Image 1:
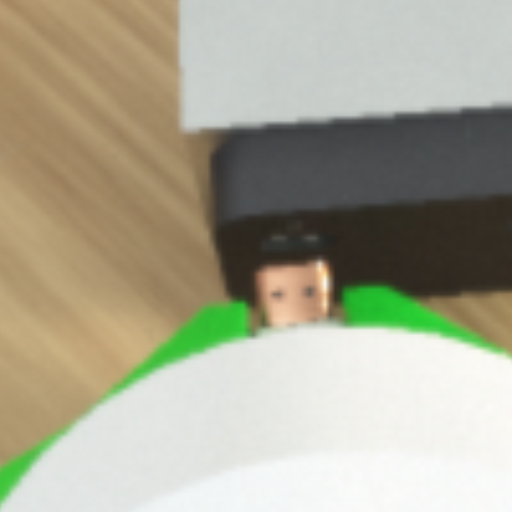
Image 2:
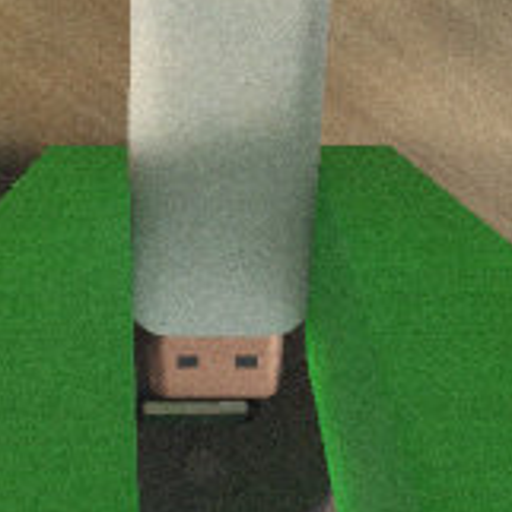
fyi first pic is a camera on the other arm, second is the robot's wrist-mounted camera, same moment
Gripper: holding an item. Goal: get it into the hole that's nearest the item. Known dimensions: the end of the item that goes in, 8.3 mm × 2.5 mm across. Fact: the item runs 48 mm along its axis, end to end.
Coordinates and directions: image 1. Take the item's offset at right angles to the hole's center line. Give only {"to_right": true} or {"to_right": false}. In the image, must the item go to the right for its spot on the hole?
{"to_right": true}

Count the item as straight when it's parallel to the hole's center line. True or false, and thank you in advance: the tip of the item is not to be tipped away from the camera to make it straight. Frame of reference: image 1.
False

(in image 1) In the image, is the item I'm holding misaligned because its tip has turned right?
No
